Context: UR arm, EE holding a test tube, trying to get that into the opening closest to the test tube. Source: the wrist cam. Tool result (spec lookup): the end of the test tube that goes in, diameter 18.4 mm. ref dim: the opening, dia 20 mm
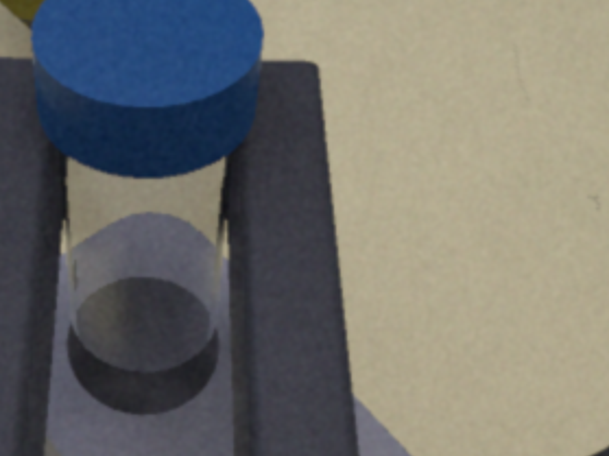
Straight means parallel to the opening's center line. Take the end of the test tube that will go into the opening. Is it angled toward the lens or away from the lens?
Toward the lens

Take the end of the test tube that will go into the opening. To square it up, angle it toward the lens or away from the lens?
Away from the lens

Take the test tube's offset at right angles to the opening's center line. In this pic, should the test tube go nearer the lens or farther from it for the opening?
Nearer

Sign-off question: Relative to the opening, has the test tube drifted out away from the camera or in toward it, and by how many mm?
Out away from the camera, 0.9 mm

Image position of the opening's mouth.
(142, 342)

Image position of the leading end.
(143, 314)

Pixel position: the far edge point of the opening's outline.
(142, 276)

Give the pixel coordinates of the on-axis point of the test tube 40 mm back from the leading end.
(146, 71)

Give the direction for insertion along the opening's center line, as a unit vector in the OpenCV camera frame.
[0.05, 0.58, 0.81]

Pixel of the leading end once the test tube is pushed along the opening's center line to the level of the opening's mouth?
(143, 336)

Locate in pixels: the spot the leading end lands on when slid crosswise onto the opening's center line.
(142, 320)
